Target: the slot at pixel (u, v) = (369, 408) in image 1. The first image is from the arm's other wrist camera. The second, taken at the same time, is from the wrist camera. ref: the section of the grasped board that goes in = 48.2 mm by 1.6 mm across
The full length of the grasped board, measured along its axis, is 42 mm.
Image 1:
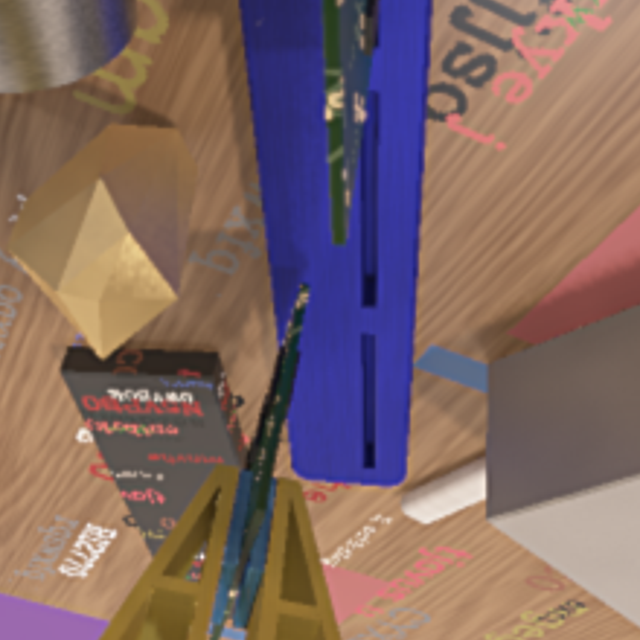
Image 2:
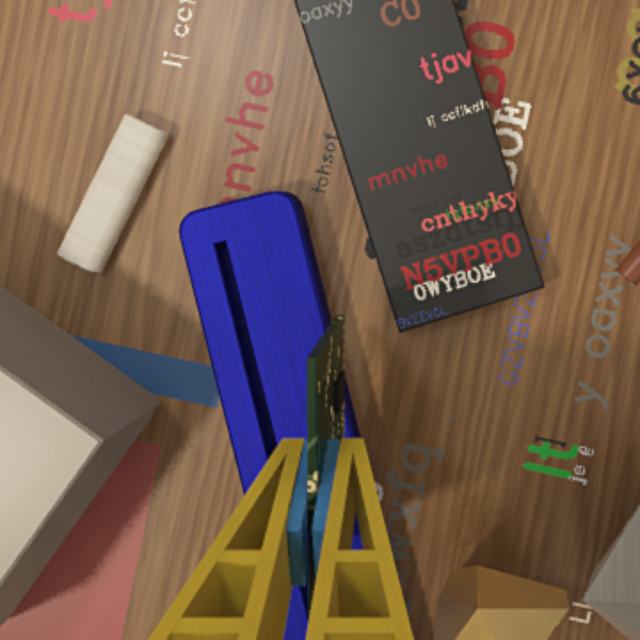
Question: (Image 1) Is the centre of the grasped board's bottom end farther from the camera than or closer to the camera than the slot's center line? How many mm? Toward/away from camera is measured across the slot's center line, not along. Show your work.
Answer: Image 1: leading end at (279, 365), slot at (369, 408)
Image 2: leading end at (341, 431), slot at (248, 355)
Let g be the gap along the axis, d the offset away from image 1's camera, and s the offset to the right in image 1
s ≈ -18.1 mm
In image 1 it looks -5.9 mm out along the axis: 0.84 g + 0.54 d + 0.03 s = -5.9
In image 2 it looks 23.7 mm across the axis (down is positive): -0.88 d - 0.47 s = 23.7
Solving: g = 4.7 mm, d = -17.3 mm
Final answer: closer, 17.3 mm

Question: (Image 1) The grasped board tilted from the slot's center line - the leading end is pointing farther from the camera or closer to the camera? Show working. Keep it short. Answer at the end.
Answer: If it were straight, the grasped board would be seen about 56° from end-on
It's seen about 54° from end-on
Its back end leans 56 - 54 = 2° closer to the camera, so its leading end points farther from the camera
Final answer: farther

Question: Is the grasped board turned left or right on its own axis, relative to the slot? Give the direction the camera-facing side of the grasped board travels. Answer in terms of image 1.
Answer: right
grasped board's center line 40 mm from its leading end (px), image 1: (237, 569)
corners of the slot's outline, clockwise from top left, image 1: (362, 334), (375, 335), (374, 469), (363, 469)
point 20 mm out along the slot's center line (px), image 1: (359, 499)
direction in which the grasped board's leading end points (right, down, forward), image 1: [0.10, -0.70, 0.70]
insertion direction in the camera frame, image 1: [0.09, -0.73, 0.67]
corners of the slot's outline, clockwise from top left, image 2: (214, 243), (225, 241), (282, 467), (270, 470)
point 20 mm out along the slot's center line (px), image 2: (223, 373)
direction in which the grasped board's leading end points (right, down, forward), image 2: [0.00, -0.06, 1.00]
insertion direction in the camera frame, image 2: [0.02, -0.02, 1.00]
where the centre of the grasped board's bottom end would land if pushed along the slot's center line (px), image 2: (344, 425)
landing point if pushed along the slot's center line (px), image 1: (283, 345)
